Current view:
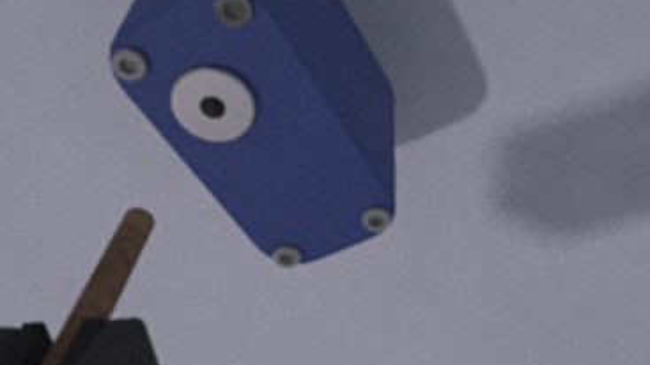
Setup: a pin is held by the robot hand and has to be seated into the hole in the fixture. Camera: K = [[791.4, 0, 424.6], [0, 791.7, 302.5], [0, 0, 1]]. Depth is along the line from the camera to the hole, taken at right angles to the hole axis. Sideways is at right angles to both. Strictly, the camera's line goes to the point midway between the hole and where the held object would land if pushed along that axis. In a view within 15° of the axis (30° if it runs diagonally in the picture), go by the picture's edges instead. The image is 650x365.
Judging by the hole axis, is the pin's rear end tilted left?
Yes
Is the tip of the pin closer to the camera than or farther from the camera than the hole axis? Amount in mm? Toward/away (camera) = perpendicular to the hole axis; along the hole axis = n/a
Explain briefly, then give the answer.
Tip at (140, 218), hole at (212, 107)
Gap along the axis ≈ 40.2 mm
Pushed straight in, it lands at (192, 74)
Its miss has a component of 23.2 px closer to the camera
Scale that way ≈ 4.85 px/mm
Offset = 23.2 / 4.85 = 4.8 mm
Answer: 4.8 mm closer
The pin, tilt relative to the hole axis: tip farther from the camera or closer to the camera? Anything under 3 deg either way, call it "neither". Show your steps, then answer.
If it were straight, the pin would be seen about 41° from end-on
It's seen about 34° from end-on
Its rear end leans 41 - 34 = 7° closer to the camera, so its tip points farther from the camera
Answer: Farther
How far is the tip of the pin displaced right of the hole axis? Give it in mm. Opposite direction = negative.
-5.0
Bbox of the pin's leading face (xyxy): [129, 209, 151, 227]
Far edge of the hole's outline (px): (209, 117)
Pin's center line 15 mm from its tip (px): (109, 278)
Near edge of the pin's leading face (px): (143, 209)
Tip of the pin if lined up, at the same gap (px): (168, 253)
